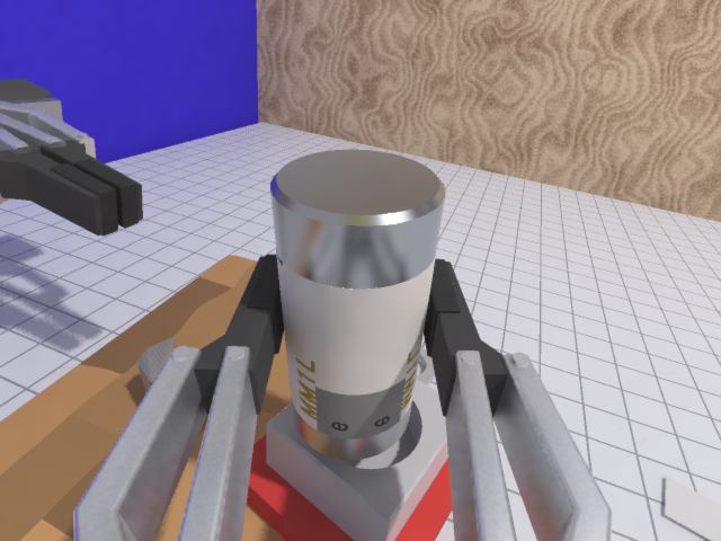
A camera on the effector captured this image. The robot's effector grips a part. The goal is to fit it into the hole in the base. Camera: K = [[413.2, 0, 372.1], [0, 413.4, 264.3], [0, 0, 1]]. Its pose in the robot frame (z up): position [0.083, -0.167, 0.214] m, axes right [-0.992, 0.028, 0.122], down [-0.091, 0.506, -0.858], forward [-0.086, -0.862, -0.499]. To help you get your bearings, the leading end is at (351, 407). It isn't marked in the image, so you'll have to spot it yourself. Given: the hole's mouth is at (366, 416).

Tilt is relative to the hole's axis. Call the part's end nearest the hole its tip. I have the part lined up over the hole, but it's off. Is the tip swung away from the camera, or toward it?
Away from the camera.
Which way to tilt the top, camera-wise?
Away from the camera.
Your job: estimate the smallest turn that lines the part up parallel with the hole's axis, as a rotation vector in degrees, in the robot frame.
[4, -4, 0]
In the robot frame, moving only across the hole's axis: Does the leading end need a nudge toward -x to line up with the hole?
yes
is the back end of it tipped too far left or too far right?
left
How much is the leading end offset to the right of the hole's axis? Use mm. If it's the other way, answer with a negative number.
-7.7
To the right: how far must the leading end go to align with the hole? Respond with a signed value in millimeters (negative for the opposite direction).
7.7
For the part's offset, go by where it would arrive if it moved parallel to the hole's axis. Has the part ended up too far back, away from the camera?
No
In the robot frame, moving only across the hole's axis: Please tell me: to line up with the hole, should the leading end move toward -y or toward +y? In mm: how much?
-y, 5.0 mm
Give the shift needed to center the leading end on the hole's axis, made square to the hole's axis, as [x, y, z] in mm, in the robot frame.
[-8.4, -5.0, 0.0]
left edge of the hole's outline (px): (311, 407)
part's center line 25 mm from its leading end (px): (353, 370)
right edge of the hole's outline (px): (422, 426)
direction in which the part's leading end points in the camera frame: [-0.05, 0.82, 0.57]
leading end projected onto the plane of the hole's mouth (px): (349, 424)
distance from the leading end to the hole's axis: 9.8 mm
